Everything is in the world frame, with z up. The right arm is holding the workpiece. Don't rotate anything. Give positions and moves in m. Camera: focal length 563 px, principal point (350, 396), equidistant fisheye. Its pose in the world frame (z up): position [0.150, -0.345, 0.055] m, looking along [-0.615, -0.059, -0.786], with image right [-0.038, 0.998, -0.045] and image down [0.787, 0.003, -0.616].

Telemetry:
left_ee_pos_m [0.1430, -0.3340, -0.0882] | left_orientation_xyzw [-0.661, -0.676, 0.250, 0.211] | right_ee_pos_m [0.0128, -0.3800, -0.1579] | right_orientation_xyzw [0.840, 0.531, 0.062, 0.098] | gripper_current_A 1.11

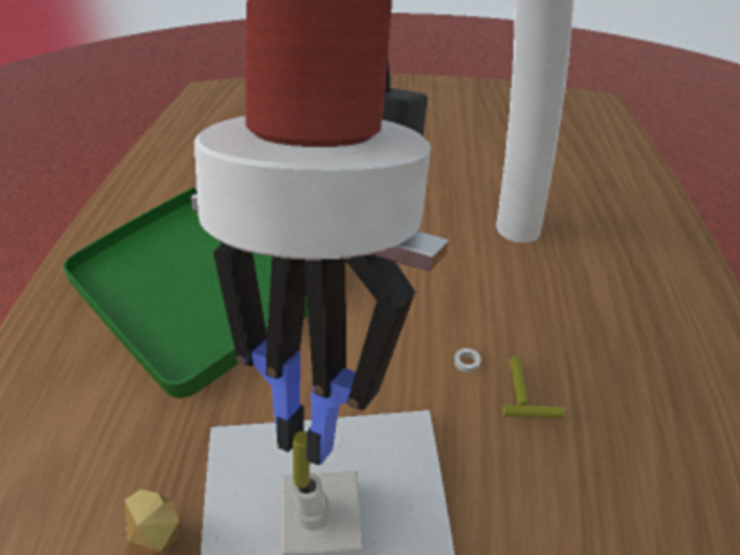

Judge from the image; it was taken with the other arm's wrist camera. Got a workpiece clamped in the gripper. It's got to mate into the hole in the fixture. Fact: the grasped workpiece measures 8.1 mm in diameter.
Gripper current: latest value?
1.11 A
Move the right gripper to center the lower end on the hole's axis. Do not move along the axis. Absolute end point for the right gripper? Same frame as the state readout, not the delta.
[0.0143, -0.3772, -0.1579]
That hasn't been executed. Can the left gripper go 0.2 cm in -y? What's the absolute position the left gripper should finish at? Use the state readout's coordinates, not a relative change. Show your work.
Now at [0.1430, -0.3340, -0.0882]
Move by [0.0000, -0.0020, 0.0000]
x: 0.1430 + 0.0000 = 0.1430
y: -0.3340 - 0.0020 = -0.3360
z: -0.0882 + 0.0000 = -0.0882
Answer: [0.1430, -0.3360, -0.0882]
